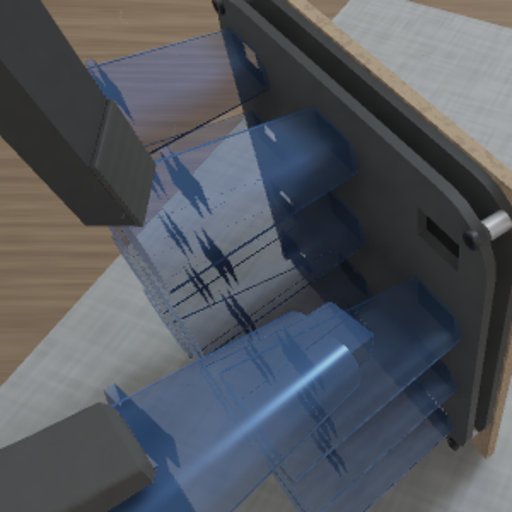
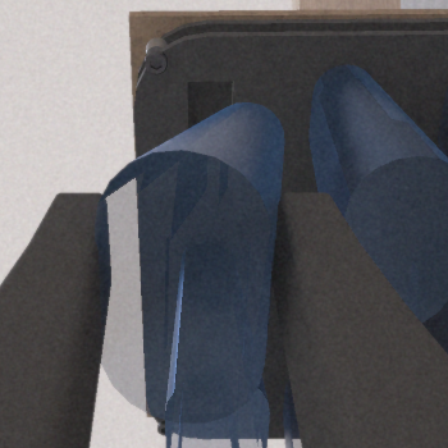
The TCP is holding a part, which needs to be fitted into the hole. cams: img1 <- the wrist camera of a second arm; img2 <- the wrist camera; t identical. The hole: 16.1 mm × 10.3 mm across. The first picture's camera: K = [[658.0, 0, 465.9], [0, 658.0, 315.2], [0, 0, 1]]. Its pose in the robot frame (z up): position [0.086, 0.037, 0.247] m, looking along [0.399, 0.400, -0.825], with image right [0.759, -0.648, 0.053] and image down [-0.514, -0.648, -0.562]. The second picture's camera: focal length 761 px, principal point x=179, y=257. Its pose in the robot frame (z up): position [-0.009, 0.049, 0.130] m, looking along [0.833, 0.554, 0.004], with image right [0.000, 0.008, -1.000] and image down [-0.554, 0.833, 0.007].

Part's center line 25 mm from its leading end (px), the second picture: x=232, y=191
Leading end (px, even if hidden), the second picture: x=251, y=153
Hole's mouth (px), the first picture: x=437, y=239

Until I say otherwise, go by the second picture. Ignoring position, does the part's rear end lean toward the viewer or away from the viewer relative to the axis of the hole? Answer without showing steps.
Toward
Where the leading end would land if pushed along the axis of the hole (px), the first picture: x=447, y=268
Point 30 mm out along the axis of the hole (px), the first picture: x=335, y=301
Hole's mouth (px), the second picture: x=210, y=115

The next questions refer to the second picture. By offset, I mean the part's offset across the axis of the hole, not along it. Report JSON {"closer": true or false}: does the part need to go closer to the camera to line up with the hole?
{"closer": false}

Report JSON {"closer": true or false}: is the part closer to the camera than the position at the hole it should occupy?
{"closer": true}
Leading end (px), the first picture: x=351, y=328
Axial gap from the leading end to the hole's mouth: 29.4 mm

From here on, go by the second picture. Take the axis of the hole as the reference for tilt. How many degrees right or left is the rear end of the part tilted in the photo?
10.1° left.
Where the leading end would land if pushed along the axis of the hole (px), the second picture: x=240, y=96
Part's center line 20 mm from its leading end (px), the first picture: x=286, y=376
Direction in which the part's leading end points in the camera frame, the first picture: [0.59, -0.50, 0.63]
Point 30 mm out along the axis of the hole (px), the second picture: x=215, y=175
